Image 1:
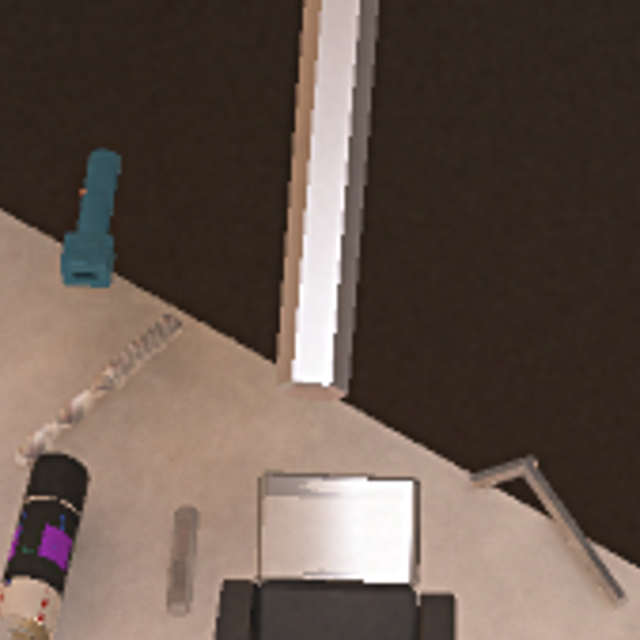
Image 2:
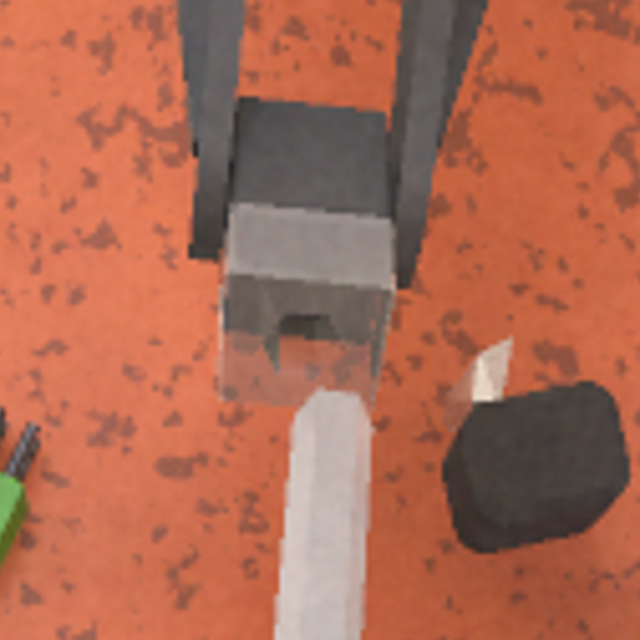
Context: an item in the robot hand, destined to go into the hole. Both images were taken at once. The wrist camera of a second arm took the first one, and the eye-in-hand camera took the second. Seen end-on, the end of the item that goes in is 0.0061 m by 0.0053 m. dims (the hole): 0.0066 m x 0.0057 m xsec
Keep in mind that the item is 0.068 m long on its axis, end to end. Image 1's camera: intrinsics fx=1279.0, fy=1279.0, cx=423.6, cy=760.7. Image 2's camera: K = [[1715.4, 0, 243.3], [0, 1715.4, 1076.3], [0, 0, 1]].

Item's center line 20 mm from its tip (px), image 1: (330, 152)
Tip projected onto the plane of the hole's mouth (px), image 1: (309, 486)
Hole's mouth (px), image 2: (303, 346)
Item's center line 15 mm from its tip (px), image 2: (324, 552)

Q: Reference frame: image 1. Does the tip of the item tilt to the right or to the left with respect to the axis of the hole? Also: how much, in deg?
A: 3° left

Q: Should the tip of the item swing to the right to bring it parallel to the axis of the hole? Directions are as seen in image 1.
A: Yes
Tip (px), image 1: (311, 394)
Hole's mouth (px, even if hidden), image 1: (338, 487)

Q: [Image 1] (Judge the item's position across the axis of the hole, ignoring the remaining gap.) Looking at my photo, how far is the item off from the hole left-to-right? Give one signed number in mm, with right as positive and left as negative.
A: -2 mm

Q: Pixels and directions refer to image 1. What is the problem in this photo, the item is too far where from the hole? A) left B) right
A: A
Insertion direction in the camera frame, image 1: [-0.02, 1.00, 0.04]
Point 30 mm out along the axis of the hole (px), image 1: (345, 122)
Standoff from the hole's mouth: 8 mm

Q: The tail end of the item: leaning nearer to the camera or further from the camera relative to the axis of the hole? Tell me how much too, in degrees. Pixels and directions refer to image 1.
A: 0°
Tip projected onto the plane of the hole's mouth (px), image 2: (332, 353)
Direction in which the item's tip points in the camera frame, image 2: [0.07, -0.85, 0.52]
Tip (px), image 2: (333, 418)
